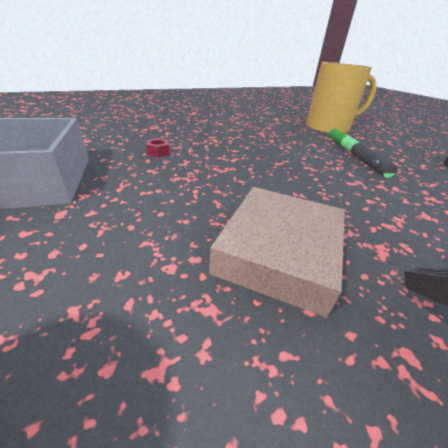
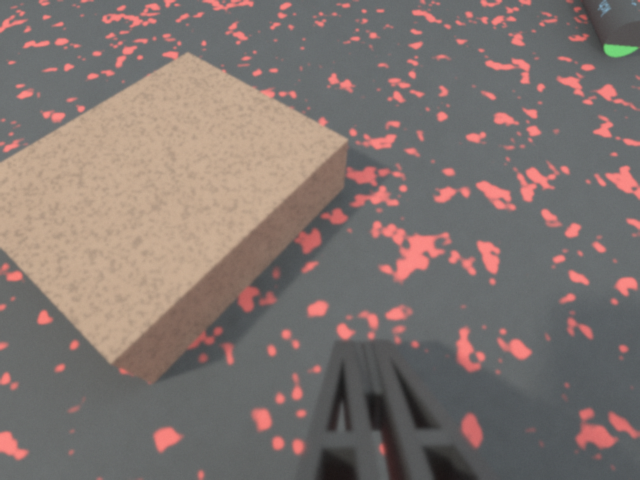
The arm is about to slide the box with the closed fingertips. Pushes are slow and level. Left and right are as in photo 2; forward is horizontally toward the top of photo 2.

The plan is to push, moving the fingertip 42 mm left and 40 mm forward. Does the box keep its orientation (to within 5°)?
Yes
